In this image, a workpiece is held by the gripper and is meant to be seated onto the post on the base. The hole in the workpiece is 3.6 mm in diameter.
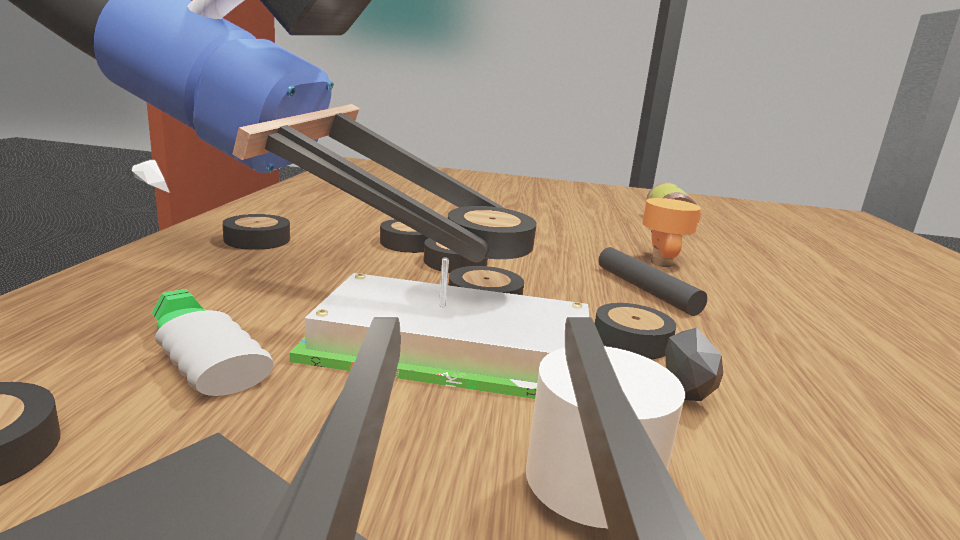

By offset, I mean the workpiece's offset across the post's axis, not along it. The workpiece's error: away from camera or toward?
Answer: Away from the camera.
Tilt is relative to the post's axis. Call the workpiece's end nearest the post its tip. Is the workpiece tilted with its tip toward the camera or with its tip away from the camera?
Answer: It's tilted 2° with its tip away from the camera.
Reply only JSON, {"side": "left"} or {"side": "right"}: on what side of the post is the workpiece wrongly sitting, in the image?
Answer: {"side": "right"}
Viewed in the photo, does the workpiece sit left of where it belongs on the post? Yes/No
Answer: No
